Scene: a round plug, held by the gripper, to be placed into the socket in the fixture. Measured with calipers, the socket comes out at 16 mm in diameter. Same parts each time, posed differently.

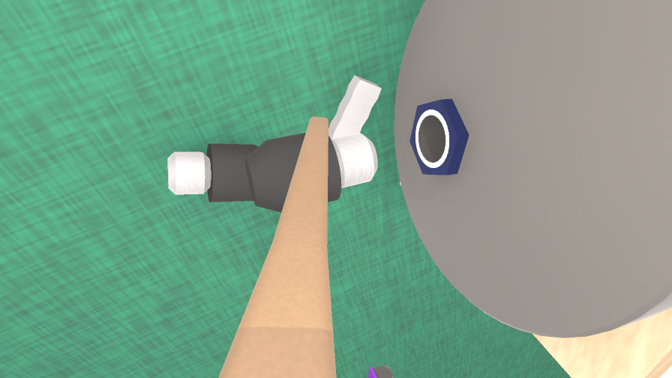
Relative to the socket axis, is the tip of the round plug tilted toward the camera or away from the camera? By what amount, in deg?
toward, 3°
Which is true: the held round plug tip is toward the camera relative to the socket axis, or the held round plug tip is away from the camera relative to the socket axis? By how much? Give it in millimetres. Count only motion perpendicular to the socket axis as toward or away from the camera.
toward, 2 mm
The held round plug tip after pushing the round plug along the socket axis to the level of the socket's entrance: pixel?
(435, 149)

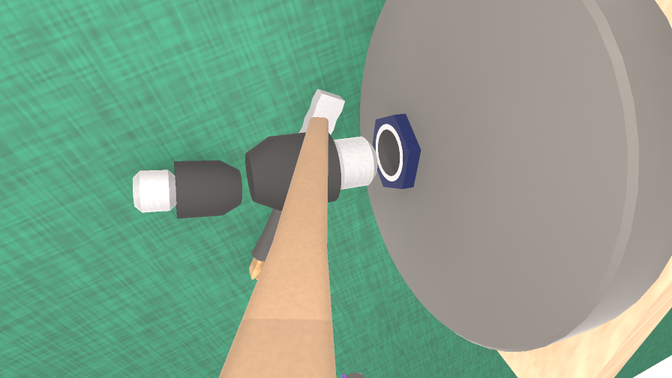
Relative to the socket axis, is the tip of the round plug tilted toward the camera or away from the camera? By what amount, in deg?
0°
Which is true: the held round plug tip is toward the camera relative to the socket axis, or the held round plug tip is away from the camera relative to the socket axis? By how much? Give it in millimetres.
toward, 8 mm
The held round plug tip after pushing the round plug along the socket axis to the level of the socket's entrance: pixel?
(399, 155)

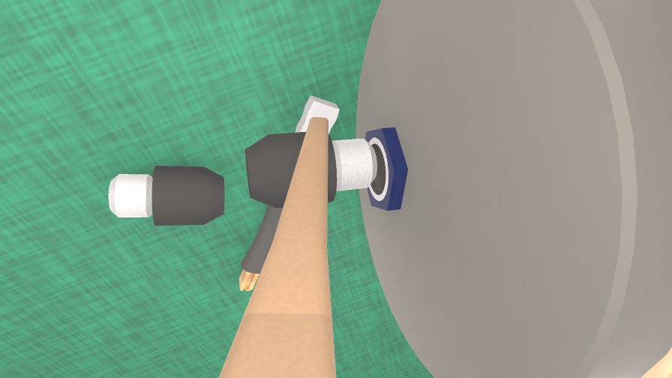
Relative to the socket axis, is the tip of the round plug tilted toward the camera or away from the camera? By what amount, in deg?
0°
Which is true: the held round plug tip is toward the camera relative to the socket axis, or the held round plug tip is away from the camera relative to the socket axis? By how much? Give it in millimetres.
away, 1 mm
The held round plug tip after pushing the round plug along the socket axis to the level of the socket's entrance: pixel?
(374, 162)

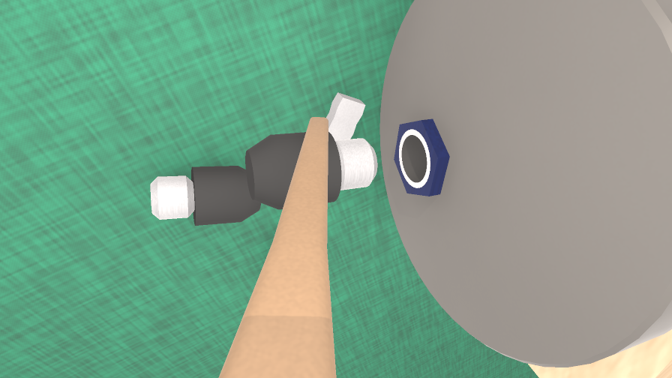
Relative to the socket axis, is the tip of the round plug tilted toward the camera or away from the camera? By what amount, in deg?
away, 1°
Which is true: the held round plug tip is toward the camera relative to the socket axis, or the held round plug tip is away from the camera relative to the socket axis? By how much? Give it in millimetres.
toward, 1 mm
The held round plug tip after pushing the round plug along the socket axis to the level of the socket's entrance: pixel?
(415, 155)

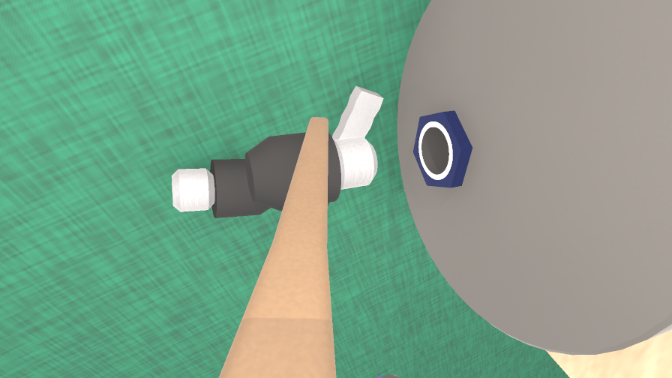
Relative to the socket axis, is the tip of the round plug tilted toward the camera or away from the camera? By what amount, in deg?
0°
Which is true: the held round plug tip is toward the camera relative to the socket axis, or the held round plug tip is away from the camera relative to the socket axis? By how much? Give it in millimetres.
0 mm
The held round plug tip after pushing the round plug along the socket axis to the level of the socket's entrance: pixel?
(434, 150)

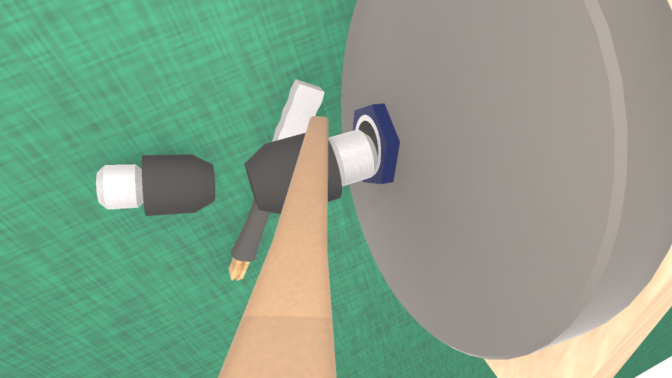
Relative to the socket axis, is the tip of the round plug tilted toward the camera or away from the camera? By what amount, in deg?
toward, 4°
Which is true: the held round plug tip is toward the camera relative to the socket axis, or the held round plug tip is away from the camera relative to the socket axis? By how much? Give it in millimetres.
toward, 4 mm
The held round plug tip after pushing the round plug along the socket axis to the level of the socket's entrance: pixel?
(373, 151)
